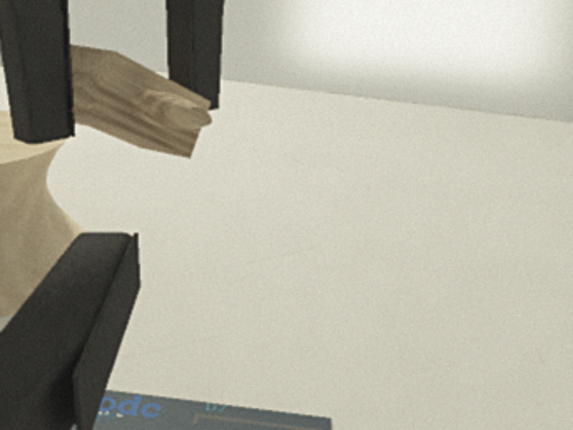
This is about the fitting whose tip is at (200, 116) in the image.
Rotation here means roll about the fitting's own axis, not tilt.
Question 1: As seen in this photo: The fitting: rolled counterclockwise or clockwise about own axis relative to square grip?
clockwise
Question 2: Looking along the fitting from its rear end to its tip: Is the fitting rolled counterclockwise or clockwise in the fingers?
counterclockwise
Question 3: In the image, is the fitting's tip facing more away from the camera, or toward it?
toward
